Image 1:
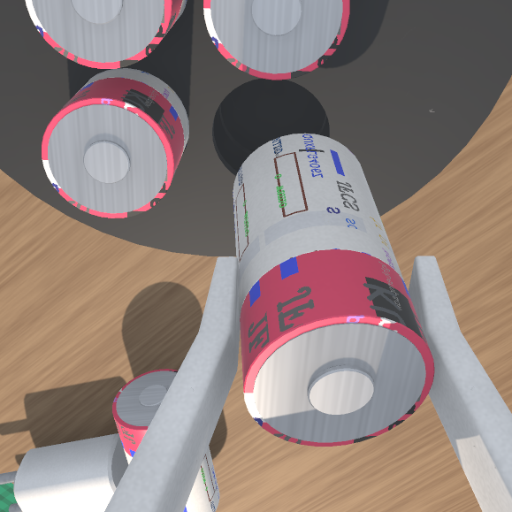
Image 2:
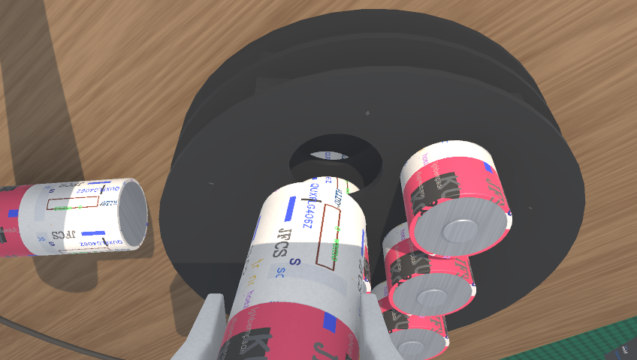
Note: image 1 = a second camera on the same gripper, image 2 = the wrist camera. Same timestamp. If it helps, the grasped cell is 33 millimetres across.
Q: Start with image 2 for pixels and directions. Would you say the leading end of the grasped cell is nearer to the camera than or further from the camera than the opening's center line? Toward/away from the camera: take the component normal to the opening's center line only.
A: Nearer
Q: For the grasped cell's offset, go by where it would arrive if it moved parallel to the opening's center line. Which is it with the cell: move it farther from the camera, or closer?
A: Move it farther from the camera, 4.2 mm.
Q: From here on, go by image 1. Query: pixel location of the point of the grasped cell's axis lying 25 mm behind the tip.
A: (312, 254)
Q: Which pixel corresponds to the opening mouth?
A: (271, 134)
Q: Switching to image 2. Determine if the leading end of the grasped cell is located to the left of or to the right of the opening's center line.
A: Left
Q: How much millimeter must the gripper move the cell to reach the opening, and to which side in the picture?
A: 7.8 mm to the right
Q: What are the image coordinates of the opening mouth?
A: (335, 170)
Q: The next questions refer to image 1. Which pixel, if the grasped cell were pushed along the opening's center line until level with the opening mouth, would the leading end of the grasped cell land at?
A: (298, 147)
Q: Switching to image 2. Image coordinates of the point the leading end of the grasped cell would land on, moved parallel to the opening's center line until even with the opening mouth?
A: (313, 161)
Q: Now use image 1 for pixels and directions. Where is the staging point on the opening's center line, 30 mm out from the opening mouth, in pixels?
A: (266, 180)
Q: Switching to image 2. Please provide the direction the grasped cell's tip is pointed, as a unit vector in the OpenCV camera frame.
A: [0.11, -0.61, 0.78]
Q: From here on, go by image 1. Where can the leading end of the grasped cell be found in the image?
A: (299, 191)
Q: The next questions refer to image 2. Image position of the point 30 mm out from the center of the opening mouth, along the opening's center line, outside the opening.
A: (338, 236)
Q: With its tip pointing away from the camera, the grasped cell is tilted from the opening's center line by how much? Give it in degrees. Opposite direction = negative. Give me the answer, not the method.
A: 7
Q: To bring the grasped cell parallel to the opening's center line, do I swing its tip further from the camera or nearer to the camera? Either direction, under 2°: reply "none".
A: Nearer
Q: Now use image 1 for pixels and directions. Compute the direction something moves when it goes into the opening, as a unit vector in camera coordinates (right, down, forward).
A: [0.01, -0.43, 0.90]
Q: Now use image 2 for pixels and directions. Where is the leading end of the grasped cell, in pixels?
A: (312, 222)
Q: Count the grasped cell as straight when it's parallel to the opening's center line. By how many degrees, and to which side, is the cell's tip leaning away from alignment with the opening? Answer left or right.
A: 6 degrees, right
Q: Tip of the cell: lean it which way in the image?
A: Left
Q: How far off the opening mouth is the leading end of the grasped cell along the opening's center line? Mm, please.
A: 27.9 mm
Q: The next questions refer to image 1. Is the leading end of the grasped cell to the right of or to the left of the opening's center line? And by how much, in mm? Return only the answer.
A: 8.1 mm right
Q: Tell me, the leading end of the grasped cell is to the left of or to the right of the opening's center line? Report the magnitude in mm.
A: 8.1 mm right
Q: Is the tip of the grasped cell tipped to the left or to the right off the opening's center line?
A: Left
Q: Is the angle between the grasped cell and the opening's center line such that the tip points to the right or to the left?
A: Left
